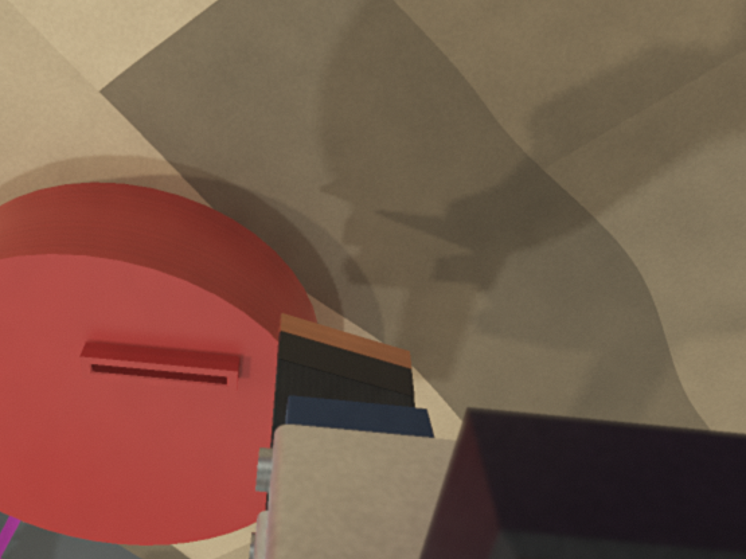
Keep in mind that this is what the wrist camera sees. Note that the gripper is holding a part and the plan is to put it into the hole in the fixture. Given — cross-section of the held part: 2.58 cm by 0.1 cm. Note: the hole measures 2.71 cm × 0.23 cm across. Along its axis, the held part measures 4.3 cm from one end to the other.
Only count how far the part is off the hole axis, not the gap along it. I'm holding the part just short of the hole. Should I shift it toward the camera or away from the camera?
I should shift it away from the camera.

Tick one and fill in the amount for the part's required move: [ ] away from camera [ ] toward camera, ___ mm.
Away from camera, 18.1 mm

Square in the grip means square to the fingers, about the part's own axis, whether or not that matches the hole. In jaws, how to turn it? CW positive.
-17°

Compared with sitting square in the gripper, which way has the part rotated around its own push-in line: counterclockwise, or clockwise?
It has rotated clockwise, by 17 degrees.

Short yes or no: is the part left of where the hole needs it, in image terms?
No

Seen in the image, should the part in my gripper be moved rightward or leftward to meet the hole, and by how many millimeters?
Leftward, 34.5 mm

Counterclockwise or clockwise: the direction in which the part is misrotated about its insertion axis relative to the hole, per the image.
clockwise

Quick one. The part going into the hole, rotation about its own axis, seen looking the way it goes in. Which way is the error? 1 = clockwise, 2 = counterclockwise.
1

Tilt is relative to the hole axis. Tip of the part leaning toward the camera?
Yes
